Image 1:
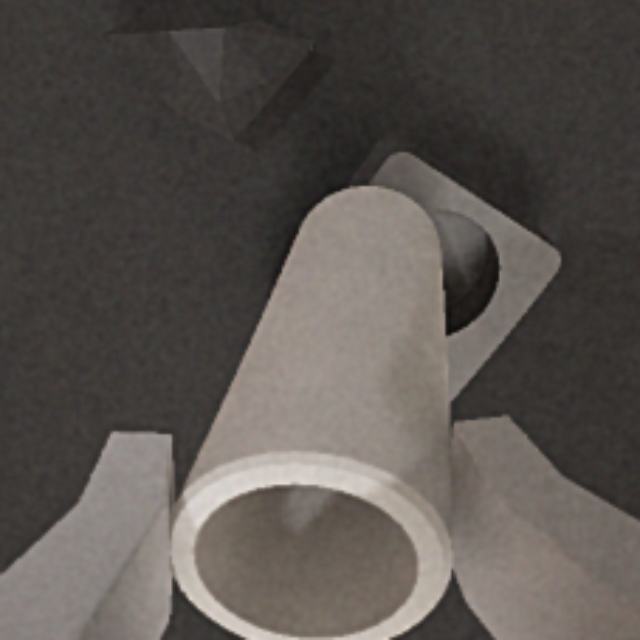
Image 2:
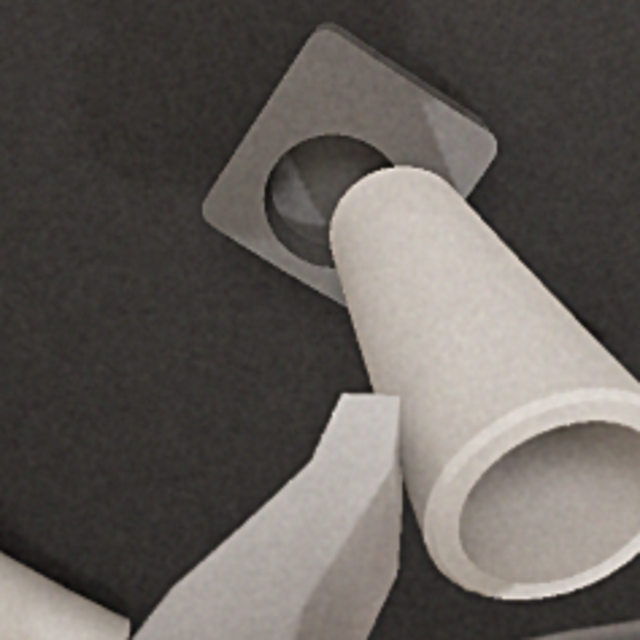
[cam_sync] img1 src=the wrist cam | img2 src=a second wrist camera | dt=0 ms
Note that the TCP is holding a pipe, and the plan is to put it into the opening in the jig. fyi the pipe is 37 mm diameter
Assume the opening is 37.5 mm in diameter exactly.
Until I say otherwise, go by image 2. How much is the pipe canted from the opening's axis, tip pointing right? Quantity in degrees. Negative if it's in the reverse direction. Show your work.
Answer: Tip at x=400, y=234
50 mm back along its center line: x=445, y=313
If it were straight, that would be at x=413, y=318
The difference has a component of 32.2 px right
At about 4.95 px/mm, that's 32.2 / 4.95 = 6.5 mm
Its tail end leans asin(6.5 / 50) = 7° that way, so its tip points left
Answer: -7

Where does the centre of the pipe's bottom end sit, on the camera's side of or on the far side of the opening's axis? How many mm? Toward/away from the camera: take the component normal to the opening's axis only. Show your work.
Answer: Image 2: tip at x=400, y=234, opening at x=334, y=203
Image 1: tip at x=367, y=255, opening at x=430, y=276
Let g be the gap along the axis, d the offset away from image 2's camera, and s the offset to the right in image 2
s ≈ 16.9 mm
In image 2 it looks 6.5 mm out along the axis: 0.31 g + 0.94 d - 0.12 s = 6.5
In image 1 it looks -11.0 mm out along the axis: 0.4 g - 0.85 d - 0.34 s = -11.0
Solving: g = 3.6 mm, d = 7.9 mm
Answer: Far side, 7.9 mm

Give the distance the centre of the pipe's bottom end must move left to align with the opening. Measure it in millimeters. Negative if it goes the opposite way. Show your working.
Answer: Tip at x=400, y=234, opening at x=334, y=203
Gap along the axis ≈ 3.6 mm
Pushed straight in, it lands at x=399, y=229
Its miss has a component of 64.0 px right
Scale that way ≈ 3.79 px/mm
Offset = 64.0 / 3.79 = 16.9 mm
Answer: 16.9

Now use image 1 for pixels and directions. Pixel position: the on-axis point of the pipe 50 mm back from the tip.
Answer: x=351, y=344

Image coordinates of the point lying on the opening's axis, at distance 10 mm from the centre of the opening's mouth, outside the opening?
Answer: x=435, y=291

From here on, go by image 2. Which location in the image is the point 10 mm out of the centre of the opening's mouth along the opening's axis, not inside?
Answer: x=333, y=215

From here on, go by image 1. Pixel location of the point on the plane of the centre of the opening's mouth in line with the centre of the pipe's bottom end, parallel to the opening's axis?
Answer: x=366, y=250
